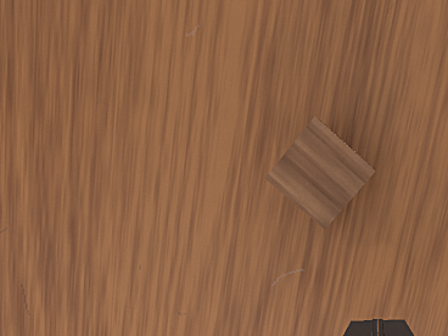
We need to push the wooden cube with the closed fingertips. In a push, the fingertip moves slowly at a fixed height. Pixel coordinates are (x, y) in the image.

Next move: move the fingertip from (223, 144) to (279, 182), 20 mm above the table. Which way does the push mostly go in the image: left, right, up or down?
right

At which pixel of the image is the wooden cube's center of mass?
(324, 173)

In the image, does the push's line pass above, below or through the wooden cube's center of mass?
Below it

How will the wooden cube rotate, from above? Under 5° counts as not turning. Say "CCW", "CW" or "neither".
CCW
